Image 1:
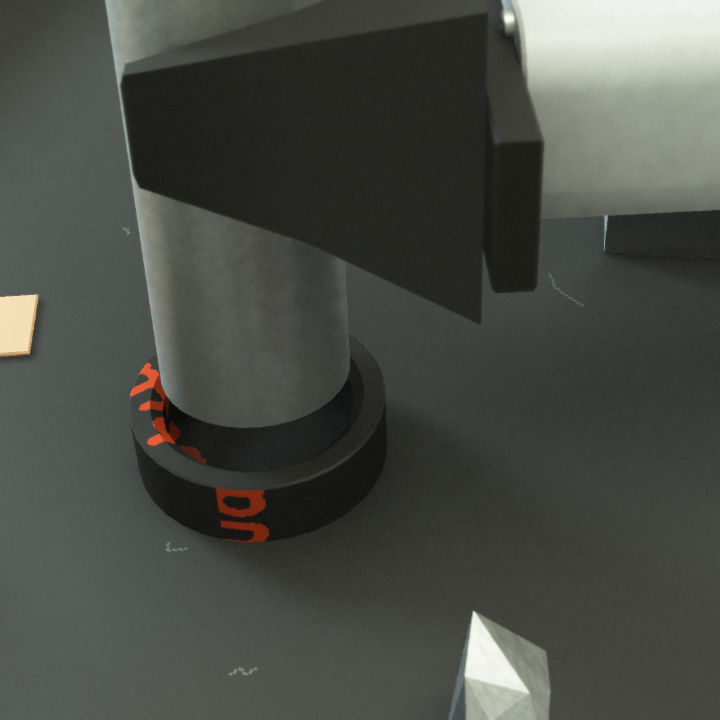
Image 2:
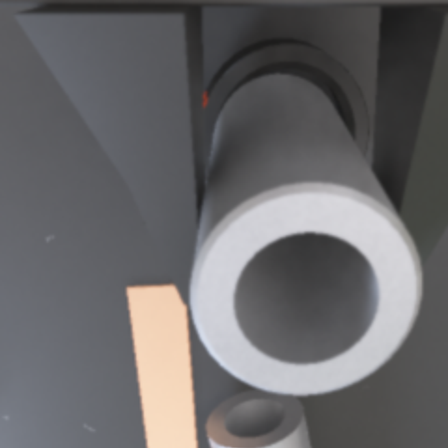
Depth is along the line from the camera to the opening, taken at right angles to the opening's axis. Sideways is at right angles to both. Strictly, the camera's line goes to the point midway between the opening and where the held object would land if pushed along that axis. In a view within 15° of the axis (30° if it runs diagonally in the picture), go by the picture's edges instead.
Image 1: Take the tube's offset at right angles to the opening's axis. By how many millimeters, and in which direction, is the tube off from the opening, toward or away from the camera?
2.6 mm away from the camera

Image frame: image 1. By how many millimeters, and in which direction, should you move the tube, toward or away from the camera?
2.6 mm toward the camera

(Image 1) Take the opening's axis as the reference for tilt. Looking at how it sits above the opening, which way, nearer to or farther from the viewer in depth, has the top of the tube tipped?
Away from the viewer
